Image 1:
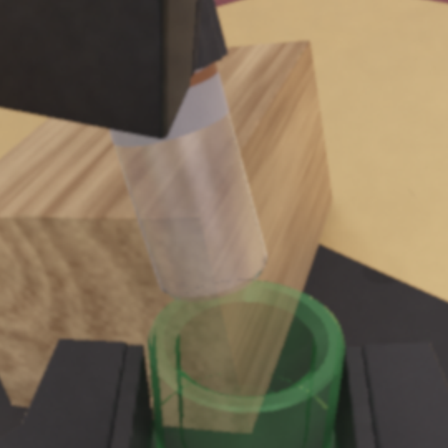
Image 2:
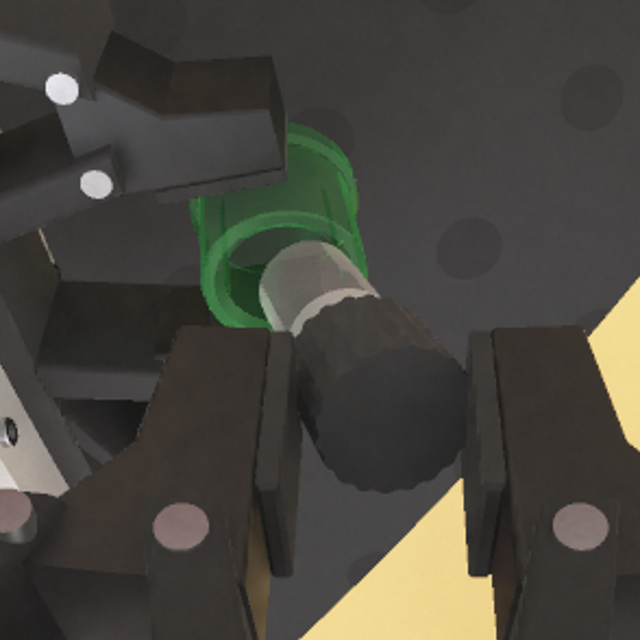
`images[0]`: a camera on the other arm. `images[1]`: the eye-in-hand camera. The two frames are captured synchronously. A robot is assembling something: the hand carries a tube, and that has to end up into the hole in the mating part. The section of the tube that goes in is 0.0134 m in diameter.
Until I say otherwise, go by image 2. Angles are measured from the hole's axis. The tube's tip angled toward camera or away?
away

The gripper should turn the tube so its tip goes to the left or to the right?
So the tip goes to the right.

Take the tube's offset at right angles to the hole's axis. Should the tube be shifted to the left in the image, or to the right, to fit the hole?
It should be shifted to the left.

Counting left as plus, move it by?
2.9 mm

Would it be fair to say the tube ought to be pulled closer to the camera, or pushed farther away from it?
pushed

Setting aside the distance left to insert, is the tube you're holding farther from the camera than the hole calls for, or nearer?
Nearer
